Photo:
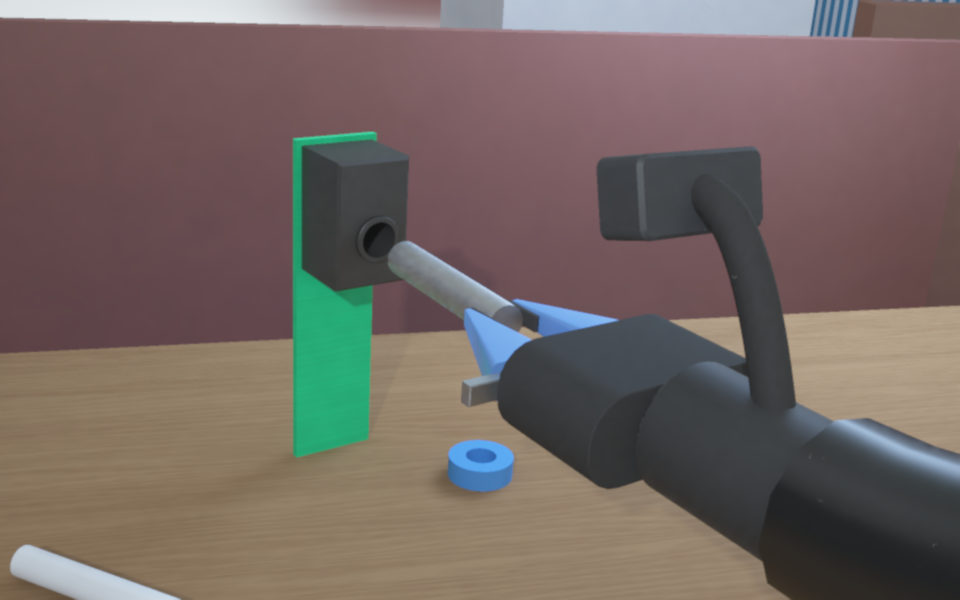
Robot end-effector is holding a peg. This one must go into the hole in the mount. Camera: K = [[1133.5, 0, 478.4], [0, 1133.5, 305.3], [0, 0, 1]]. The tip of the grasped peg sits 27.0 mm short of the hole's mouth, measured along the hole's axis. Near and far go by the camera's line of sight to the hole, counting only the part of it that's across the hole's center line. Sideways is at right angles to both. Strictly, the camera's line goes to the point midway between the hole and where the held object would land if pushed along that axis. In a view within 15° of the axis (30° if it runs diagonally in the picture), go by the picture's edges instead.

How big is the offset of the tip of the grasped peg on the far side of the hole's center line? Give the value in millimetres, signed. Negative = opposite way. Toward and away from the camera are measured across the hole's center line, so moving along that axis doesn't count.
-1.0
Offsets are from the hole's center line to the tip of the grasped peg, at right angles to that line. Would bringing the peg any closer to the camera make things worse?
Yes
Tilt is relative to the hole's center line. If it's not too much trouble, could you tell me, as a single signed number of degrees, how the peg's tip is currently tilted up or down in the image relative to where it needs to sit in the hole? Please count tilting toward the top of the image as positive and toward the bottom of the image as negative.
+2°
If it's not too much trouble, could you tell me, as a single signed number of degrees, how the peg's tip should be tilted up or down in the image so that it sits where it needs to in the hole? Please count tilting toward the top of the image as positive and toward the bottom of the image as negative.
-2°
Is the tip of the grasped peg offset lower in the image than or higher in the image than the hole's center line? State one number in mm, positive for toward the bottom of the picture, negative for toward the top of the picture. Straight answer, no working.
1.8
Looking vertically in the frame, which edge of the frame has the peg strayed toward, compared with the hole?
The bottom edge
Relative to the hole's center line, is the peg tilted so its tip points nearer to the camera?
no
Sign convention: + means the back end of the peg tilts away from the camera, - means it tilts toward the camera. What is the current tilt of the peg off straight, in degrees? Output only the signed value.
-2
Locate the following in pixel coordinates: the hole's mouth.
(379, 240)
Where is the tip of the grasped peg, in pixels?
(403, 258)
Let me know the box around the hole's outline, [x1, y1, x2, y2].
[362, 222, 395, 257]
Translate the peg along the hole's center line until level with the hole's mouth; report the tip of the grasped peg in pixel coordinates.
(376, 242)
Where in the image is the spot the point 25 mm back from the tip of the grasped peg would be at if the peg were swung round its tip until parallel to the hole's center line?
(430, 273)
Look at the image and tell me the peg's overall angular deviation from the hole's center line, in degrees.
3°
